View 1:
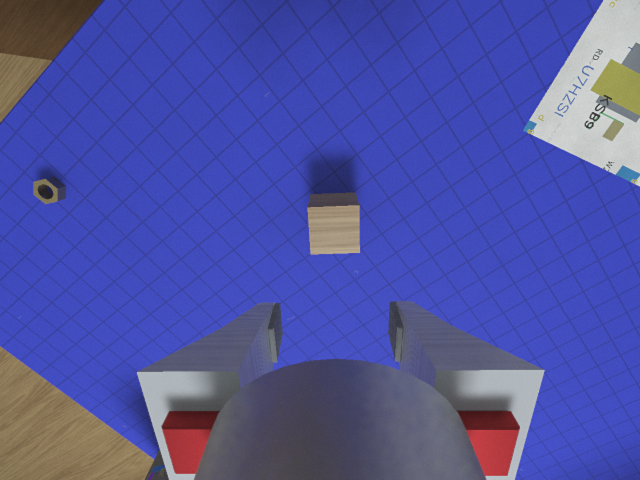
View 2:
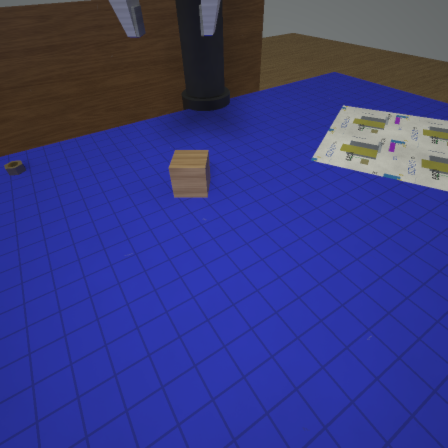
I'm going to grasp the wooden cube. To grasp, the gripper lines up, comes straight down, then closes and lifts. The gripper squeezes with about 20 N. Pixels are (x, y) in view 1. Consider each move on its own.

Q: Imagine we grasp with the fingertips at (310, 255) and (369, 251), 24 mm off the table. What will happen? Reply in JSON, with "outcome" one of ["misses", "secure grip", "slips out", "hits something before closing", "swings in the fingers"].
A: {"outcome": "secure grip"}

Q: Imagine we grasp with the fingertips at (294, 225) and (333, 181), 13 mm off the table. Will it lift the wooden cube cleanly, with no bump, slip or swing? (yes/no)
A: no

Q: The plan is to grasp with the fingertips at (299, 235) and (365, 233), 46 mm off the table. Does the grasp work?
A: No

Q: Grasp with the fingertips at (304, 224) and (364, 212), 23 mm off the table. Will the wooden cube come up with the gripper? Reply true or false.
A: true

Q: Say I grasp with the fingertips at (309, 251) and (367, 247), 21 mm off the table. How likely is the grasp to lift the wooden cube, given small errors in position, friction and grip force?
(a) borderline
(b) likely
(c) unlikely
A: b

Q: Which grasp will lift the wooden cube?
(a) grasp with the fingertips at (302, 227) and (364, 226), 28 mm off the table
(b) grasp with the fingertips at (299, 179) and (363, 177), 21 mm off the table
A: (a)

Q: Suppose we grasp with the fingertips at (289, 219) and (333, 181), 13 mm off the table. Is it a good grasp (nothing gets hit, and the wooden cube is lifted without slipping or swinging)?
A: No.

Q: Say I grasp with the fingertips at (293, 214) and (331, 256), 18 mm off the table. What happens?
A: It slips out as the fingers close.

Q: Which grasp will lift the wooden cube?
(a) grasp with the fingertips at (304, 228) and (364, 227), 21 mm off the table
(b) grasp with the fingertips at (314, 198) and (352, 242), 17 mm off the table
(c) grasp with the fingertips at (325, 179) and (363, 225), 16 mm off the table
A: (a)
